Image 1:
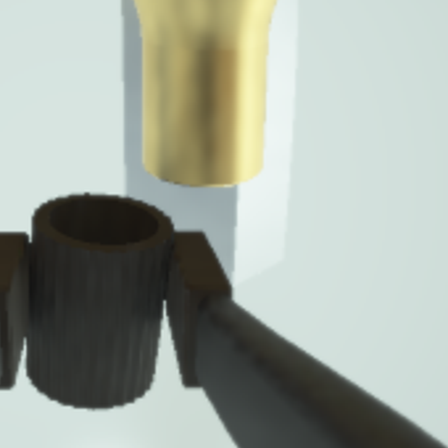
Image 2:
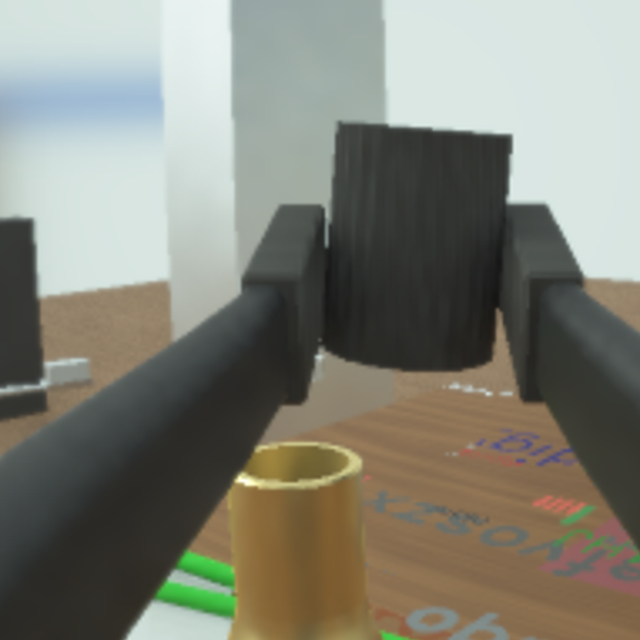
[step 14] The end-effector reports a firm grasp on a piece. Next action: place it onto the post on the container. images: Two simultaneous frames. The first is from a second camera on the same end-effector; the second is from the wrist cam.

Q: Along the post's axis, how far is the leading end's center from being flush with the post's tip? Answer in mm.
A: 11 mm
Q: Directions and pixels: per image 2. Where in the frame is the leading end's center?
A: (407, 349)
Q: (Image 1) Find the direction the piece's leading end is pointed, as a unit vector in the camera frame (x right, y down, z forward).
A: [0.07, -0.93, -0.37]
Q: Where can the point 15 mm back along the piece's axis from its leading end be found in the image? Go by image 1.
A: (95, 309)
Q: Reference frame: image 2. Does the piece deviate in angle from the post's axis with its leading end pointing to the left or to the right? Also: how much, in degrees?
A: 6 degrees left
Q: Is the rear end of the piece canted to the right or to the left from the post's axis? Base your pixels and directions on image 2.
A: right
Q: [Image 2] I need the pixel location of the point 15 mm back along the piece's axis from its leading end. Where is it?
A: (417, 225)
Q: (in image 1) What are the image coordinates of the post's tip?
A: (203, 165)
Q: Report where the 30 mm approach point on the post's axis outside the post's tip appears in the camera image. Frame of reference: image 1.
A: (195, 358)
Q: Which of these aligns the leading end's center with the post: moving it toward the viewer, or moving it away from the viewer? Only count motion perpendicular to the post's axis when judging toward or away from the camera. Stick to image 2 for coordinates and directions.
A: toward
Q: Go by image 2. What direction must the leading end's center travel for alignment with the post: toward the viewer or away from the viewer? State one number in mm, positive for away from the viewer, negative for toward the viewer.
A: -7
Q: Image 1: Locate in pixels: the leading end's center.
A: (103, 220)
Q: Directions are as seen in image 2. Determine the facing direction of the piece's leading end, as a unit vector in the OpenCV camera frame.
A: [-0.08, 1.00, 0.02]
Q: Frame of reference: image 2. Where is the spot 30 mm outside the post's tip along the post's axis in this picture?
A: (283, 200)
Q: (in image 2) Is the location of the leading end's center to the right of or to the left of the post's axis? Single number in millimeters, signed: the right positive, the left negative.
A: 14
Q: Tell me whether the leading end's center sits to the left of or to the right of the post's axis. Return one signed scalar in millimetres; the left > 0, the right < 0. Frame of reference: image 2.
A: -14
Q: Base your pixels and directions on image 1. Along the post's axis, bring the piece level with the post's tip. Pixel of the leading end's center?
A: (101, 146)
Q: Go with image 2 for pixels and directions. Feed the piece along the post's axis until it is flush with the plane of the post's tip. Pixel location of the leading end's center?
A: (409, 439)
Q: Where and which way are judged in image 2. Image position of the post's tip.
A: (293, 462)
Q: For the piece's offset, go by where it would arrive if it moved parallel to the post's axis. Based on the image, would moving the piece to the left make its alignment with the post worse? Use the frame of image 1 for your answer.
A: Yes
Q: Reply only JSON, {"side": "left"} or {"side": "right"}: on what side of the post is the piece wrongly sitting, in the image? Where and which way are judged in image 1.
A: {"side": "left"}
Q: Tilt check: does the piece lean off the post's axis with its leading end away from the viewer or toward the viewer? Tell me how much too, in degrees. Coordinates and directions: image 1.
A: 1 degree away
